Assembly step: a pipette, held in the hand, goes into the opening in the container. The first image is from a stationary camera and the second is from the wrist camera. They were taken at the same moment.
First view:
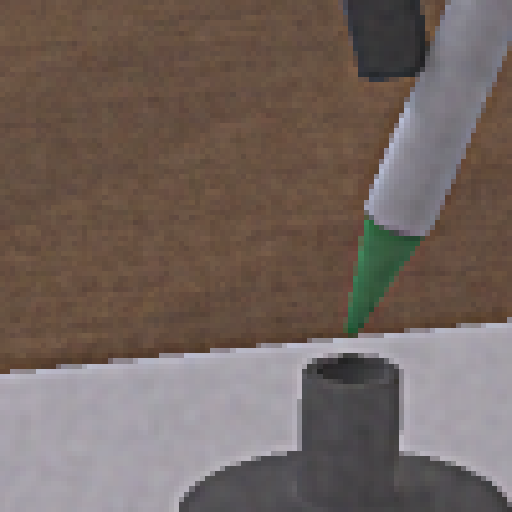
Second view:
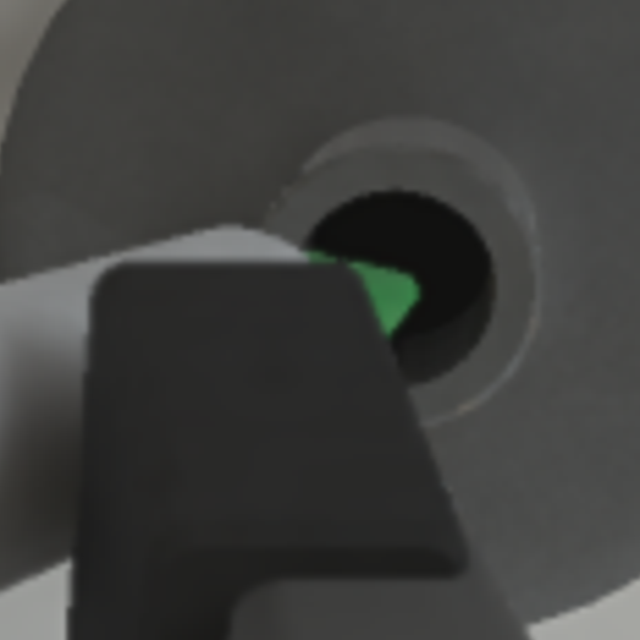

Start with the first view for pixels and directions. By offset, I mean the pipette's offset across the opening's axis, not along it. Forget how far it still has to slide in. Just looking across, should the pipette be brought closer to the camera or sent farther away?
farther away
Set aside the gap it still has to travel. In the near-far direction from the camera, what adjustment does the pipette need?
Move it farther from the camera.
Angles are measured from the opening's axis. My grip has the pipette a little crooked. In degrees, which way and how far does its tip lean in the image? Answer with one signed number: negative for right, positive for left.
18°
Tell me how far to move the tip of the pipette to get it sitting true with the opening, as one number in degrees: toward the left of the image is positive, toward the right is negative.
-18°
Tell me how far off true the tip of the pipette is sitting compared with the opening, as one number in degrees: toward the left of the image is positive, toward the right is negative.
18°
